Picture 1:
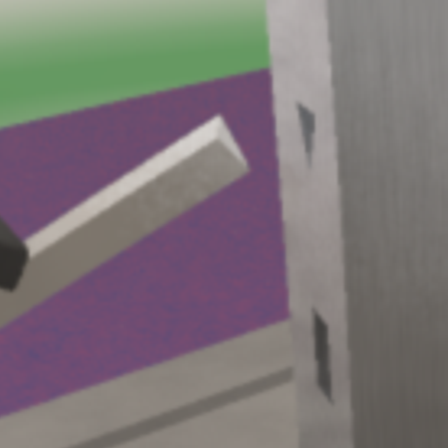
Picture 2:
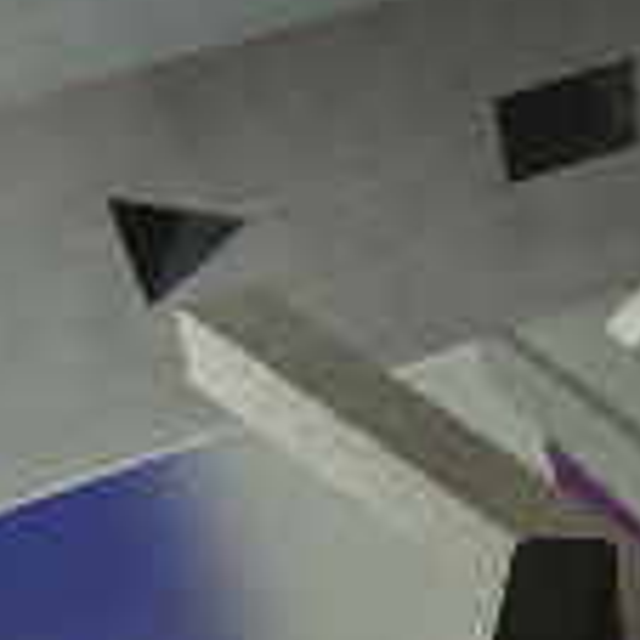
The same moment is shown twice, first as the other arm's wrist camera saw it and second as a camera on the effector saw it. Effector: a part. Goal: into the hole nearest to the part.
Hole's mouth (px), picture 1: (307, 129)
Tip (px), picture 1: (229, 141)
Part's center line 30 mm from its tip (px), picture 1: (60, 248)
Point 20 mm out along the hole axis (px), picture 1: (168, 147)
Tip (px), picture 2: (209, 325)
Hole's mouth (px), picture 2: (170, 243)
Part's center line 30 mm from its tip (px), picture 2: (532, 545)
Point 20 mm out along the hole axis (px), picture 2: (241, 399)
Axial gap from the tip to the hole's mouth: 11 mm
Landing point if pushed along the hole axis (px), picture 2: (170, 240)
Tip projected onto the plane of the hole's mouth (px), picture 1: (307, 131)
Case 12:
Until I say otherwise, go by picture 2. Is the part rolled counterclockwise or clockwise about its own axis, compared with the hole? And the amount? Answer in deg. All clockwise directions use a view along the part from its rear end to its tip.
Clockwise, 3°
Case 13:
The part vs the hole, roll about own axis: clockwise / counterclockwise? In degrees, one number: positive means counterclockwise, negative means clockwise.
-3
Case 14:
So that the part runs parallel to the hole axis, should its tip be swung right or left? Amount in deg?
Right, 28°
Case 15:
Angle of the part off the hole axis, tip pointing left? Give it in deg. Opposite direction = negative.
+28
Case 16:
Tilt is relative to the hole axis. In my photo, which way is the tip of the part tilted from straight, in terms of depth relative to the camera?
Toward the camera
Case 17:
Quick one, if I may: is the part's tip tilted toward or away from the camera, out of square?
Toward
